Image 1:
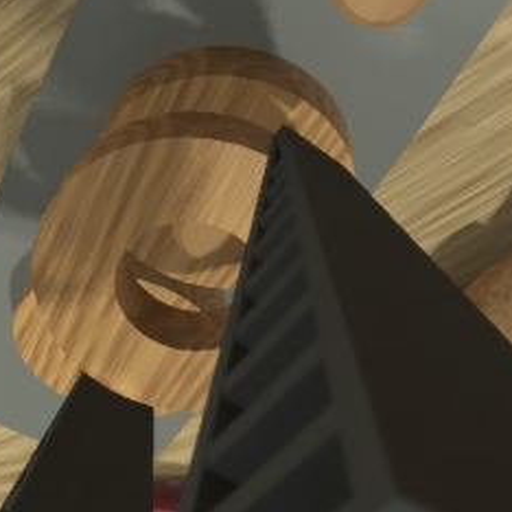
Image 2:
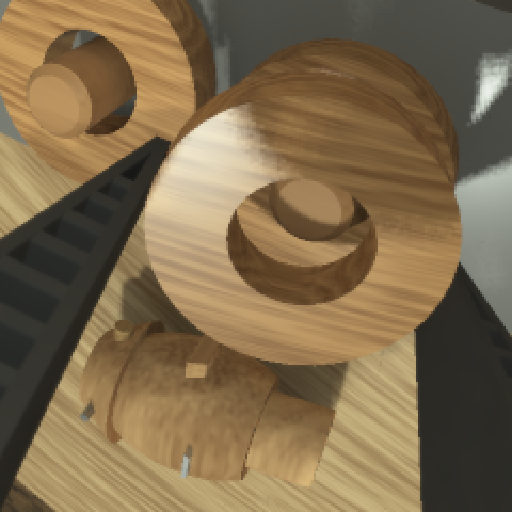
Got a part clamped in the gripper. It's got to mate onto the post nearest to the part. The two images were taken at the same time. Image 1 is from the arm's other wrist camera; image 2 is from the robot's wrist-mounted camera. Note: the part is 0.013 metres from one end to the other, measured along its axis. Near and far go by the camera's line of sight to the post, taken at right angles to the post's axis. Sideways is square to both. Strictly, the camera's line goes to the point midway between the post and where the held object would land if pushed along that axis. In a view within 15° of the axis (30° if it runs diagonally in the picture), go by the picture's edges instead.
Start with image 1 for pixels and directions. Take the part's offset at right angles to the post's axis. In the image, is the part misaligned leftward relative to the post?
Yes
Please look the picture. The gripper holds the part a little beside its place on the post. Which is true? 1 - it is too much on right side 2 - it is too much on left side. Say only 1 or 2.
2
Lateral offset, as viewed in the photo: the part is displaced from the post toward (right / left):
Left
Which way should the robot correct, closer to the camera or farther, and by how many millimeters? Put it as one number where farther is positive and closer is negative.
+1.3 mm
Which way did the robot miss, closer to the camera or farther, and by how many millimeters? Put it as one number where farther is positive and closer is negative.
-1.3 mm
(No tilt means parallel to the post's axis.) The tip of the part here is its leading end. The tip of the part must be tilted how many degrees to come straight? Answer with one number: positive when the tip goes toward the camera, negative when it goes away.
+13°
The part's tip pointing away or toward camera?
away
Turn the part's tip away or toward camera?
toward
